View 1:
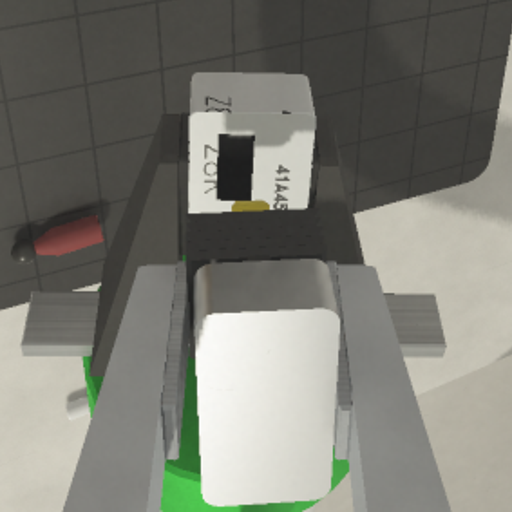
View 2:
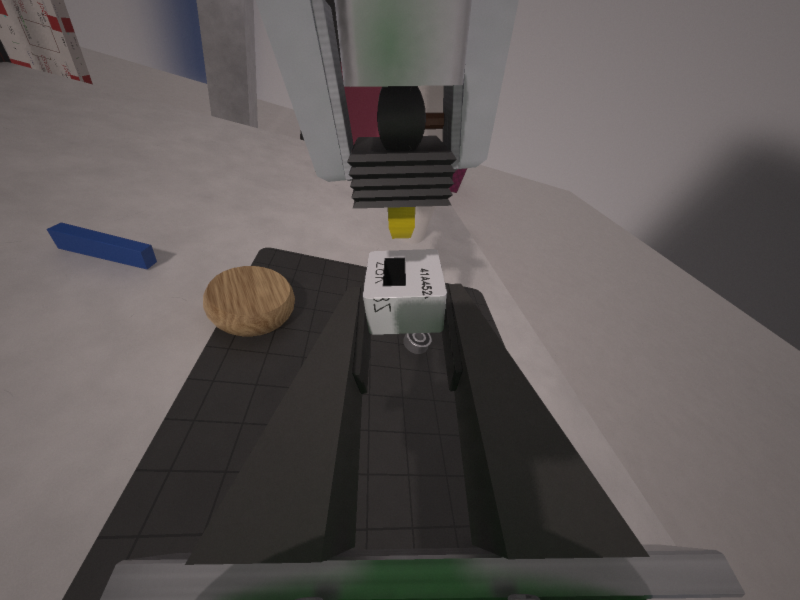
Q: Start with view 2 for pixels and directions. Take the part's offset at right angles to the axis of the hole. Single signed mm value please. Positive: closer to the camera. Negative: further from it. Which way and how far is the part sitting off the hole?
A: 2.1
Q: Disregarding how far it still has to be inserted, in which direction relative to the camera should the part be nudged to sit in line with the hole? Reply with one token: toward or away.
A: away
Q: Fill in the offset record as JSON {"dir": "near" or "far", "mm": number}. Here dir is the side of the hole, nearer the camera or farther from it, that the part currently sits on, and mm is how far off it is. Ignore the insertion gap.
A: {"dir": "near", "mm": 2.1}
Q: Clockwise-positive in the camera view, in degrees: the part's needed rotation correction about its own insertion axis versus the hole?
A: 2.7°
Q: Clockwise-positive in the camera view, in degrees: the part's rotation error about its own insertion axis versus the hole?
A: -2.7°
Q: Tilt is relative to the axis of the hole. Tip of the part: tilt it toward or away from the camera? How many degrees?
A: Away, 1.6°
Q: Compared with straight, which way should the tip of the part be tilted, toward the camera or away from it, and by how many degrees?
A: Away from the camera, 1.6°
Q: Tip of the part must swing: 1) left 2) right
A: 2
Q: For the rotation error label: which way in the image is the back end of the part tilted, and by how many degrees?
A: Right, 1.6°
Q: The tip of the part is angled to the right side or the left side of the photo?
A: It is angled to the left side.
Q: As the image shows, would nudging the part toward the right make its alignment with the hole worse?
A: Yes
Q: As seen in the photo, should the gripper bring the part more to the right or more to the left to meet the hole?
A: It should bring it more to the left.
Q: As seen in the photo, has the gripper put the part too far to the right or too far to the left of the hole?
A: It has put it too far to the right.
